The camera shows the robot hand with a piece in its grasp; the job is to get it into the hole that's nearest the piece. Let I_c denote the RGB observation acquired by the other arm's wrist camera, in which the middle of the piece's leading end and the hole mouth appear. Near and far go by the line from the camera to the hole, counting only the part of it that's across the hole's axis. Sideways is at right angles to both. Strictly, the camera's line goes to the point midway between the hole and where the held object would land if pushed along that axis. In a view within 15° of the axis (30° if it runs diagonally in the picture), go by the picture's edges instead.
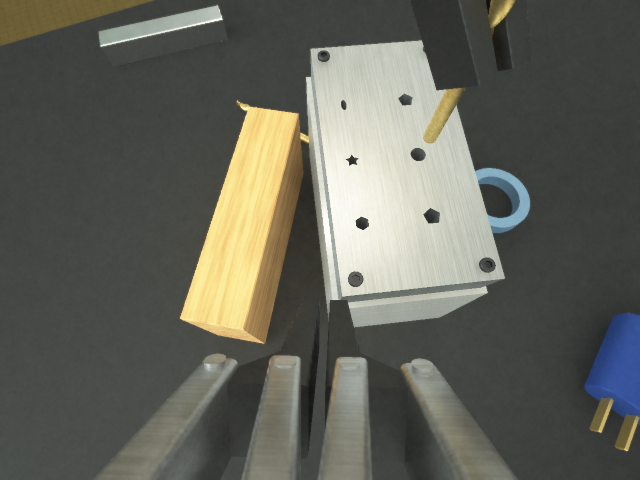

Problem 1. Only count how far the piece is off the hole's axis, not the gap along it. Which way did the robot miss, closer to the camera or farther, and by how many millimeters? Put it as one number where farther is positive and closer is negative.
-2 mm
